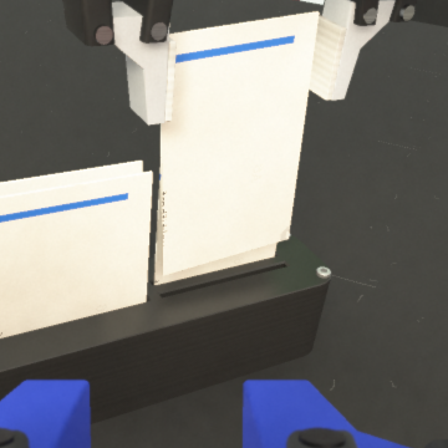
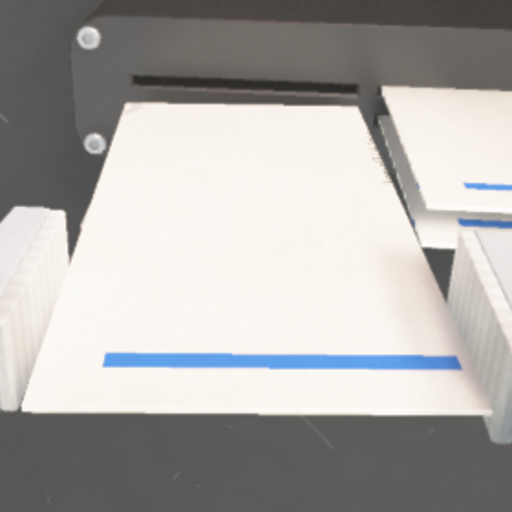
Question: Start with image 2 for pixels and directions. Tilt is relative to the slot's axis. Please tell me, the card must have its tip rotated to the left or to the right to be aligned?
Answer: To the right.
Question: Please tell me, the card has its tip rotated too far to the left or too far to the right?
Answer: Too far to the left.
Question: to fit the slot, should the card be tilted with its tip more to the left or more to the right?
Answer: right
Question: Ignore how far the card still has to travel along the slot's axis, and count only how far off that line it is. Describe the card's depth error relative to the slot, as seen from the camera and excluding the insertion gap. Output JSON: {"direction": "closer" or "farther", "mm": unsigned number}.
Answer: {"direction": "farther", "mm": 1.2}
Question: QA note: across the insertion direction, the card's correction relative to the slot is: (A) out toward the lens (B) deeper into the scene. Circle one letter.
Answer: A
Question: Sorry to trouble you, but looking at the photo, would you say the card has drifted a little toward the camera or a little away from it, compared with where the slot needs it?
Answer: away
